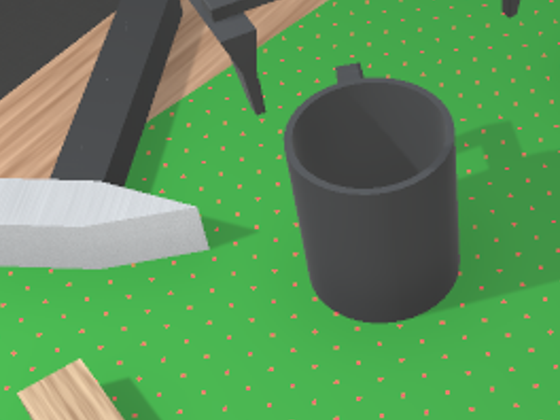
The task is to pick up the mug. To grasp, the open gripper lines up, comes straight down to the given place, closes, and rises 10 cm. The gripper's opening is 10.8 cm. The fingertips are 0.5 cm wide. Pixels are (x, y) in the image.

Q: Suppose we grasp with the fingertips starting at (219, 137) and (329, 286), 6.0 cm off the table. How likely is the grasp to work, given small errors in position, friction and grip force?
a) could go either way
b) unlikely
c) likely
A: b
